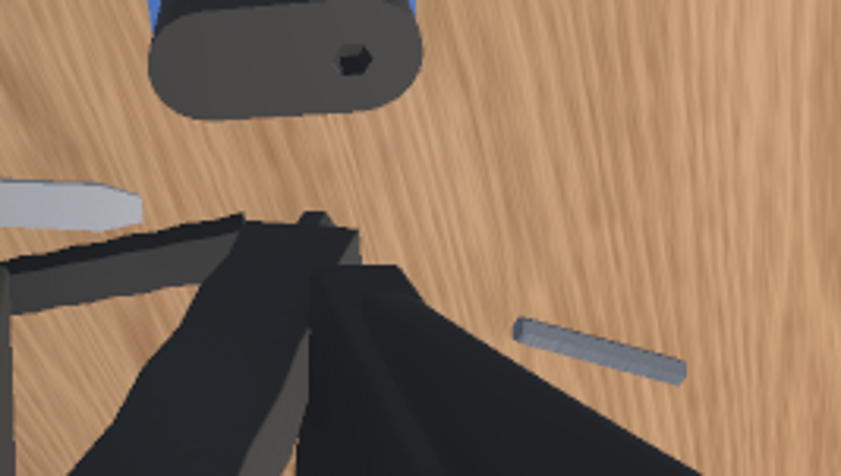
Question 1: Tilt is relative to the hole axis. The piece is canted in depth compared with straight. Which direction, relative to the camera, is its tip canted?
Away from the camera
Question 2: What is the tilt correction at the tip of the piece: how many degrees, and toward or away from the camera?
10° toward the camera
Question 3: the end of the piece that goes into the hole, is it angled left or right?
right
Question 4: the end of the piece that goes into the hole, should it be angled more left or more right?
left
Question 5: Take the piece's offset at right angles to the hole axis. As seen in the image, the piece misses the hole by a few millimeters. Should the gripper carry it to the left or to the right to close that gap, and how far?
To the right, 6.2 mm
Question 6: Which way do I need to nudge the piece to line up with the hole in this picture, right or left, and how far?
Right, 6.2 mm
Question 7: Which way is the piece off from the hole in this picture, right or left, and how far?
Left, 6.2 mm
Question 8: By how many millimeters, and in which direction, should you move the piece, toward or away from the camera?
5.4 mm toward the camera
